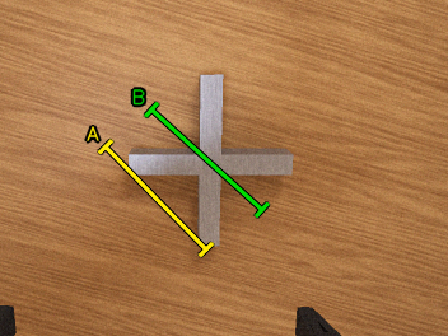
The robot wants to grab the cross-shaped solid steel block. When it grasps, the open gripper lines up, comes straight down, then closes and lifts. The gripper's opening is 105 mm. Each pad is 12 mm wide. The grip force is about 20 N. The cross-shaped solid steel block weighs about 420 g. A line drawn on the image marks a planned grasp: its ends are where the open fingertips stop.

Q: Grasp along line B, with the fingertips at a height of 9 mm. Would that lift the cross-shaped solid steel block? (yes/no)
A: yes
